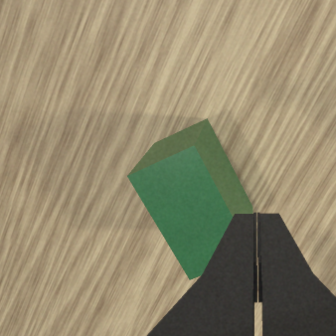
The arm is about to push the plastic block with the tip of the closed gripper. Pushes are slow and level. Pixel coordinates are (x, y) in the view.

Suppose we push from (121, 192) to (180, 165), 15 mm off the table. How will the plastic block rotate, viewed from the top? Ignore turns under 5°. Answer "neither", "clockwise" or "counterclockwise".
clockwise
